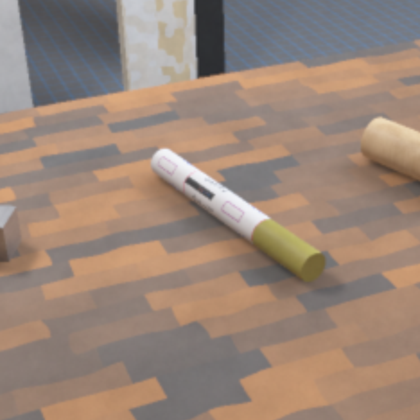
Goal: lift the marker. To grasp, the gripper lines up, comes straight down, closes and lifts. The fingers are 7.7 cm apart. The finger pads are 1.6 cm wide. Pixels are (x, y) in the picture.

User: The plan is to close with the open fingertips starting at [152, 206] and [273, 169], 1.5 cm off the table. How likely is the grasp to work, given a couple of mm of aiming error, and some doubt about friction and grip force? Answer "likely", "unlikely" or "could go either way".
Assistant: unlikely
